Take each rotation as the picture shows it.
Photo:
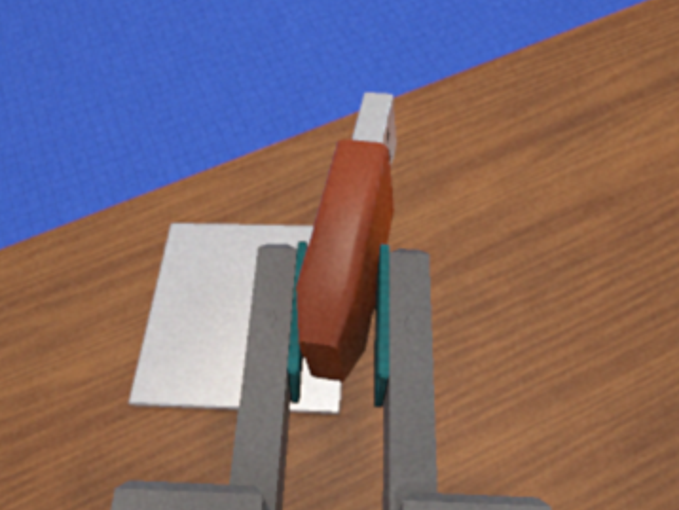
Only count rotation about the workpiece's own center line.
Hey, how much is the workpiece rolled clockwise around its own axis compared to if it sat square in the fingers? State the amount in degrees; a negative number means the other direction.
-7.4
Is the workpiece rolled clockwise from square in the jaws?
no
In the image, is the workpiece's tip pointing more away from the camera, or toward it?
away
